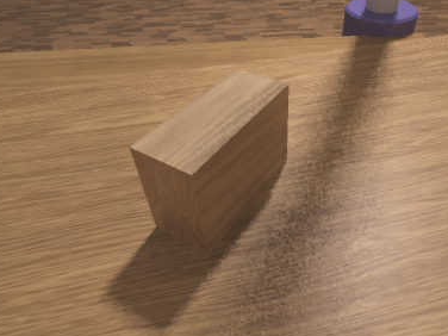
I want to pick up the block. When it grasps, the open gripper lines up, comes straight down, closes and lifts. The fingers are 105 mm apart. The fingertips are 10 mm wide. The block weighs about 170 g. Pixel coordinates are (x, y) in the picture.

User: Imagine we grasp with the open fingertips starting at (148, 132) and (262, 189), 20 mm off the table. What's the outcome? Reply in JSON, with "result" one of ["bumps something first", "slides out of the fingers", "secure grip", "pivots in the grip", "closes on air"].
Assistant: {"result": "secure grip"}
